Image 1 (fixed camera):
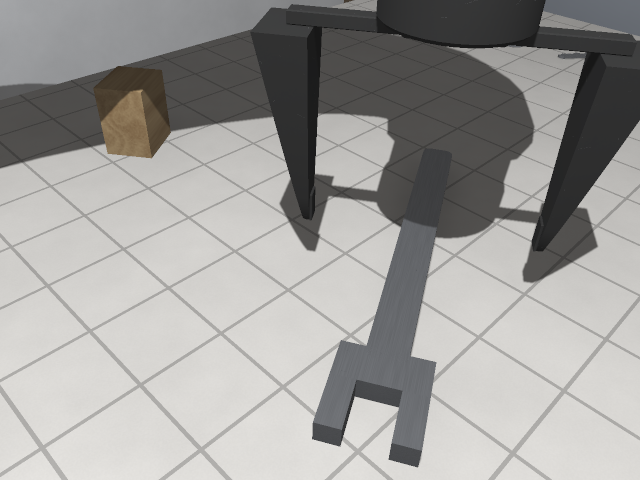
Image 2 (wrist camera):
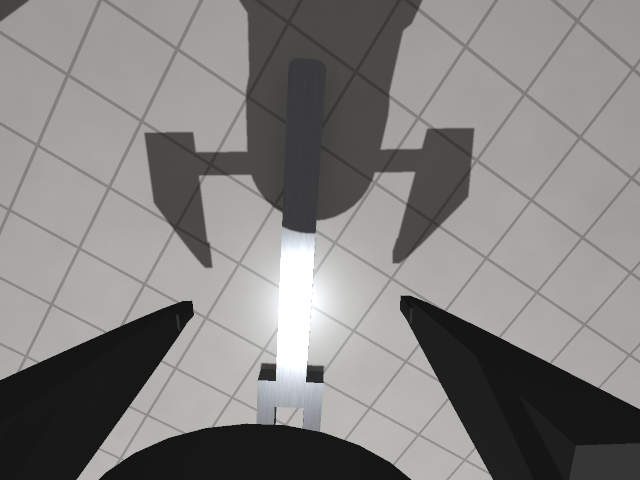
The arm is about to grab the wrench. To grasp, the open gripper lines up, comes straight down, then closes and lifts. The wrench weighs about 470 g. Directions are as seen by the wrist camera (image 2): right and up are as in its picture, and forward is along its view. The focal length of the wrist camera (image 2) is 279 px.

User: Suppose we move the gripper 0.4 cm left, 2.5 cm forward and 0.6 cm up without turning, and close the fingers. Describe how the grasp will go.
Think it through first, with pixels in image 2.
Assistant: Open fingertips: [205, 288] and [382, 283]
Their height above the table: 0.7 cm
Way in: clear.
The fingers overlap it by 0.4 cm from their tips.
Width at the pads: 1.9 cm
Once gripped, the pads press on it about 5° from head-on.
Weight: about 470 g
Center of mass: [296, 289], 0.3 cm horizontally from the middle of where it's gripped
The pads can hold that.
Answer: It's held firmly, and lifts cleanly.

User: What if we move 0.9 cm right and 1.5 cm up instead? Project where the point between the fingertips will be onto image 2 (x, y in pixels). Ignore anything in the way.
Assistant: [314, 276]
